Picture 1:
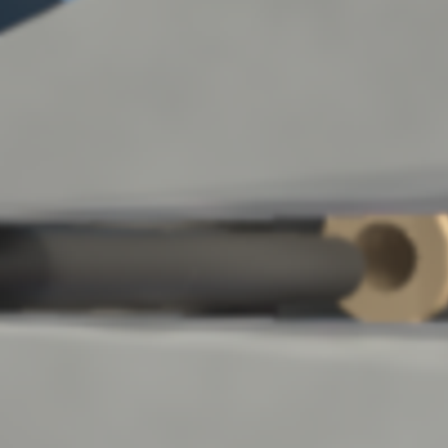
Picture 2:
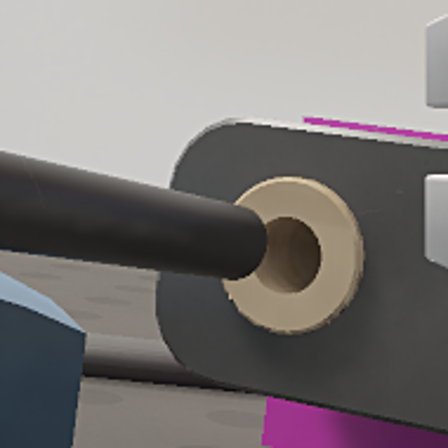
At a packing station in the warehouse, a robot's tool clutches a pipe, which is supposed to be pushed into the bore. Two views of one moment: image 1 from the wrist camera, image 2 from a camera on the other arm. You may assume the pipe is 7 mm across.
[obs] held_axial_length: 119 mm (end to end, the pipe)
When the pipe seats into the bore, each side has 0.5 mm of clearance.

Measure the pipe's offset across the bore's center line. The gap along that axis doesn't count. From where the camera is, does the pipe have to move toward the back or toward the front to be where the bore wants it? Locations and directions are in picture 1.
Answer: back
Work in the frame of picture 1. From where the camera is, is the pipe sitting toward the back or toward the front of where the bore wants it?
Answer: front
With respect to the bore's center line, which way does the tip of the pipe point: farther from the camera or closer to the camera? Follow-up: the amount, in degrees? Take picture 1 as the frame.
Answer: Farther, 7°
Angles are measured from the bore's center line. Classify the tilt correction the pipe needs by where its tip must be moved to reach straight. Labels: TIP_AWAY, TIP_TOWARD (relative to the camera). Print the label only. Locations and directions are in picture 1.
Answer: TIP_TOWARD
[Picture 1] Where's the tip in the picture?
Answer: (332, 268)
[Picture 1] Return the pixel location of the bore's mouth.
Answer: (383, 257)
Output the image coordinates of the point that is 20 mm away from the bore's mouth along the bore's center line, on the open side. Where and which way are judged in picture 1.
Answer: (272, 274)
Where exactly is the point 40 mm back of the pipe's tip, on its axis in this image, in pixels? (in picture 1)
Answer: (107, 268)
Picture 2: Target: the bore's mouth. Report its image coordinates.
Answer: (285, 255)
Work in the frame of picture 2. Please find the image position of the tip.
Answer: (234, 242)
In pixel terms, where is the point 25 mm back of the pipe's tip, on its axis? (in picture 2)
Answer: (65, 212)
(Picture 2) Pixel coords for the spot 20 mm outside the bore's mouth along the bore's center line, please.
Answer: (190, 265)
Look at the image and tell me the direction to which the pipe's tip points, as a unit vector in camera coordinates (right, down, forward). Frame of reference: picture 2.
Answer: [0.43, 0.16, 0.89]
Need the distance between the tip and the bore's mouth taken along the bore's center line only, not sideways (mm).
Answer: 12.3 mm
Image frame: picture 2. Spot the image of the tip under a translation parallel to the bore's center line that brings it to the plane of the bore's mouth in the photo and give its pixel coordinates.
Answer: (289, 238)
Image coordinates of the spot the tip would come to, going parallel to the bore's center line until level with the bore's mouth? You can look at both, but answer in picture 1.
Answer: (398, 258)
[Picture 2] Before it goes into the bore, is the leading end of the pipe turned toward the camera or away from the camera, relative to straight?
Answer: toward
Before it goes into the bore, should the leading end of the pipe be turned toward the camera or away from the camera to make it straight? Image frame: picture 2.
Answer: away
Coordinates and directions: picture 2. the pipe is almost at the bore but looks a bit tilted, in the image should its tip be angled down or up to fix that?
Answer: its tip should be angled up.
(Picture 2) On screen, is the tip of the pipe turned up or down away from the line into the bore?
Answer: down
